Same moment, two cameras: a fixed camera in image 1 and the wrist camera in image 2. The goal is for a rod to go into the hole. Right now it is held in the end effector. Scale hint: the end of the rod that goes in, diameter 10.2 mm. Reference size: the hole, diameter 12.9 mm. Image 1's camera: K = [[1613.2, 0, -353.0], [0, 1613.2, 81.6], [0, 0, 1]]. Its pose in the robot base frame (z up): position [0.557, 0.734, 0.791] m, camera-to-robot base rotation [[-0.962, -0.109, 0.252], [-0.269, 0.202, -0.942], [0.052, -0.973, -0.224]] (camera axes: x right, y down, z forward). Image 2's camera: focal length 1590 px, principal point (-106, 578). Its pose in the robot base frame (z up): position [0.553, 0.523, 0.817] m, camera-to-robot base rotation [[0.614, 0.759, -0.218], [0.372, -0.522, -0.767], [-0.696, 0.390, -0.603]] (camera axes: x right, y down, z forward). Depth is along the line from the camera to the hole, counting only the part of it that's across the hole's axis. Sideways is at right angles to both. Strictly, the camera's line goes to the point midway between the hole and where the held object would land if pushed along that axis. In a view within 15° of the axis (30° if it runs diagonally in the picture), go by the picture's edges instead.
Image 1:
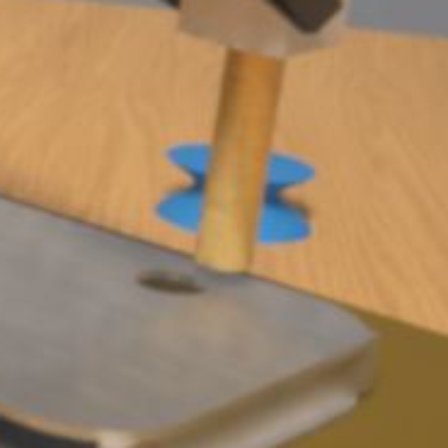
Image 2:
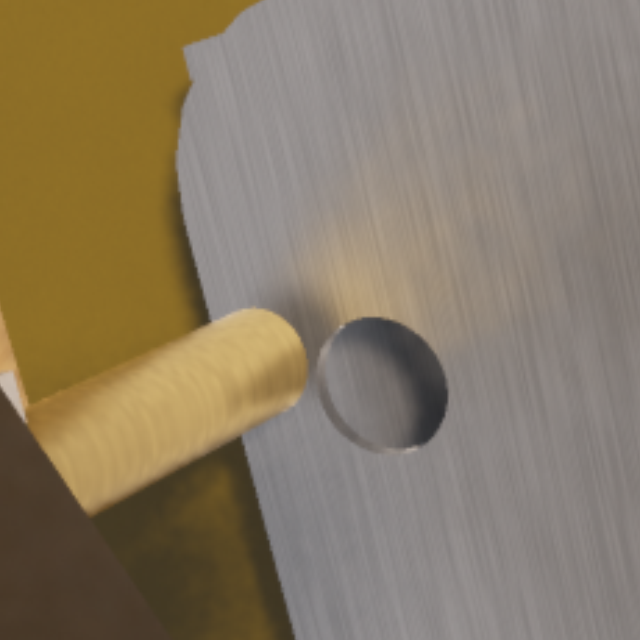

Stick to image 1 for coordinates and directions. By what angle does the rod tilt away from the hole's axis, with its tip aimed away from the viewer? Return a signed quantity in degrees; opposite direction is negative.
2

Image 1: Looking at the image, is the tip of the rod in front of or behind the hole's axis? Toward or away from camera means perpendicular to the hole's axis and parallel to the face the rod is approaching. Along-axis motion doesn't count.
behind

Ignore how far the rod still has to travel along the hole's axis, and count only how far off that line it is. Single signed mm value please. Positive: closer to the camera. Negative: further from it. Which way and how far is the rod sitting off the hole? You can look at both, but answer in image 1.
-5.9

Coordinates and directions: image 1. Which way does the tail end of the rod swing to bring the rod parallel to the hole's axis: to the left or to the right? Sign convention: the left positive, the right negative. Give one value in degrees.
1

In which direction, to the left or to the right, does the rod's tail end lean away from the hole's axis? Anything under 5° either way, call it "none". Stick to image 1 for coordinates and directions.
none

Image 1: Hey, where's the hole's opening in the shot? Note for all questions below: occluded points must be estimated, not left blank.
(170, 282)

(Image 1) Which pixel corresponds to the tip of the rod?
(223, 261)

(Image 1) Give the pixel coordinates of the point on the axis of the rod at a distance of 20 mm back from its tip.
(239, 157)

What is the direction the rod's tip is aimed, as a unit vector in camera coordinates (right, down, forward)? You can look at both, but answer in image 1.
[-0.05, 0.96, 0.27]

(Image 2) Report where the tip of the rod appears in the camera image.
(258, 362)

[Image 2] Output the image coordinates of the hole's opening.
(379, 387)

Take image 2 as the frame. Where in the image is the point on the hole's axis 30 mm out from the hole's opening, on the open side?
(183, 508)

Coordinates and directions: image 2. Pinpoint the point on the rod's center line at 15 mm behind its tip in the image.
(163, 410)

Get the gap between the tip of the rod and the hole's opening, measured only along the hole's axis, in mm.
3.7 mm

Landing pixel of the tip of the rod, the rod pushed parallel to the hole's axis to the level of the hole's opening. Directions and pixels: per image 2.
(280, 350)

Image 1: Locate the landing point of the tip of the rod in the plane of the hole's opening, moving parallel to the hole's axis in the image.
(220, 280)
